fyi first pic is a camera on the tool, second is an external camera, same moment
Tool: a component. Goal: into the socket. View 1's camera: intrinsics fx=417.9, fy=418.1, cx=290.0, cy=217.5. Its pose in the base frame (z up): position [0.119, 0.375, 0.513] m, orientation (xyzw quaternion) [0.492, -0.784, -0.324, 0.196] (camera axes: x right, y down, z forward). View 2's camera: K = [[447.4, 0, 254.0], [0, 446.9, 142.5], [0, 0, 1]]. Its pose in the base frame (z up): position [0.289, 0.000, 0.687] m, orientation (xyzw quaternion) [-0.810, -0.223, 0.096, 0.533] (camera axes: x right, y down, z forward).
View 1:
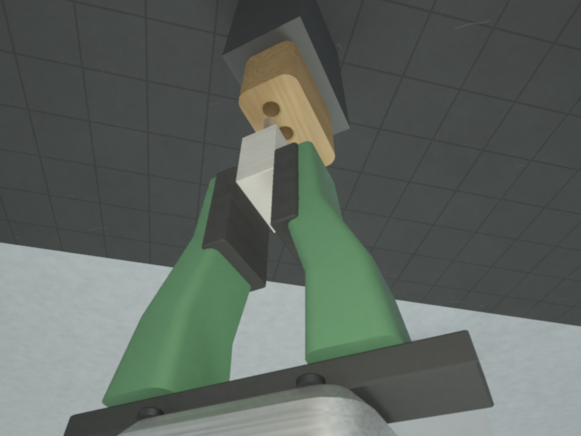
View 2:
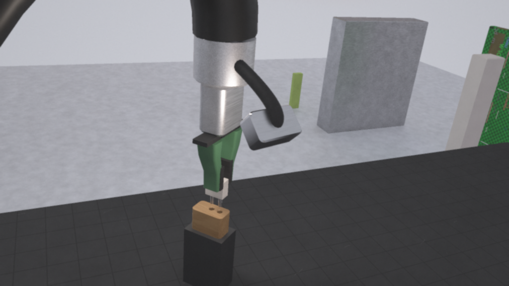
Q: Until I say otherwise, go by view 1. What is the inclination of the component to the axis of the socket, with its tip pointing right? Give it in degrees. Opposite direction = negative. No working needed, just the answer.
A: -0.3
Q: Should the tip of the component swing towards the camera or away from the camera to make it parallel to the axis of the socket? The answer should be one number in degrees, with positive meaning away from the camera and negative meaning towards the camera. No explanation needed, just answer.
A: 0.3
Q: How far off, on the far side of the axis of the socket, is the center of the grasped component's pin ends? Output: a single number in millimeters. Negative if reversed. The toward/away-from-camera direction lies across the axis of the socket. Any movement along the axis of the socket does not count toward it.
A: 0.1
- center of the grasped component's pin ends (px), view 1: (277, 134)
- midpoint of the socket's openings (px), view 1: (278, 122)
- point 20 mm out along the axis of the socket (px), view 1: (276, 152)
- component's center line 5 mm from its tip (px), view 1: (277, 142)
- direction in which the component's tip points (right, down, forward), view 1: [0.01, -0.70, 0.71]
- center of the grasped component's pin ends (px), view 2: (215, 204)
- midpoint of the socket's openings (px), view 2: (215, 210)
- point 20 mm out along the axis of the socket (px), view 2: (216, 196)
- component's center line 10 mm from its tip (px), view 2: (216, 197)
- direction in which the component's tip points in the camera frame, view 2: [-0.07, 0.91, 0.41]
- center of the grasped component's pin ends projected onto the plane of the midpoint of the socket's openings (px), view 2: (215, 210)
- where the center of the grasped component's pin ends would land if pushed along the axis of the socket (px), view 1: (278, 122)
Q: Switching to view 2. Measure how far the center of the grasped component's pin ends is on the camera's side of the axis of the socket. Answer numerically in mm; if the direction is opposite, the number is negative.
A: -0.1
